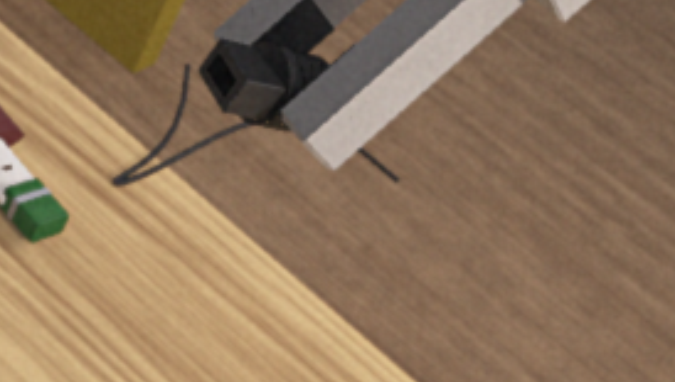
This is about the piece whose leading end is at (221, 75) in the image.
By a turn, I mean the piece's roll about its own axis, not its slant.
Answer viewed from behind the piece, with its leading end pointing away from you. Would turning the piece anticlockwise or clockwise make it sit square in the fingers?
clockwise
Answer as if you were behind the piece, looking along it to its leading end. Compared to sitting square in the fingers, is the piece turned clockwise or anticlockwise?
anticlockwise
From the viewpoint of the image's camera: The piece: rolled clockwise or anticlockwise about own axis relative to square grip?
clockwise
